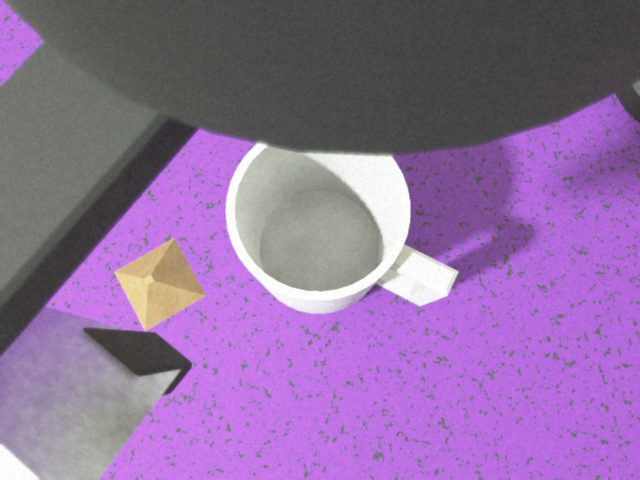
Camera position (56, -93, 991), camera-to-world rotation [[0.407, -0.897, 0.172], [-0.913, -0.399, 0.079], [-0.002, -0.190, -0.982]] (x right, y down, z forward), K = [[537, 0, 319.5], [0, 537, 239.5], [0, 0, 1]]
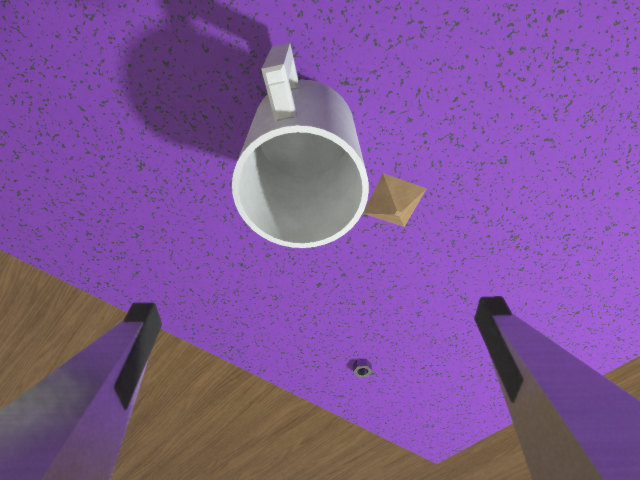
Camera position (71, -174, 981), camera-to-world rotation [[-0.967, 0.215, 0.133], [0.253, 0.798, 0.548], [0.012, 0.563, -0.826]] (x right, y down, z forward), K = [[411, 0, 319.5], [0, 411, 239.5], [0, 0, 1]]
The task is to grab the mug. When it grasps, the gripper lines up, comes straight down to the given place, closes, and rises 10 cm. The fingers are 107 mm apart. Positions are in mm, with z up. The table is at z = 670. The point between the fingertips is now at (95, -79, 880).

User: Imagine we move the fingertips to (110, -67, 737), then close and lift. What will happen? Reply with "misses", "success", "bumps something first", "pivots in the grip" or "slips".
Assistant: success

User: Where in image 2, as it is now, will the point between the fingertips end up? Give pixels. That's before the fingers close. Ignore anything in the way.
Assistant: (298, 172)
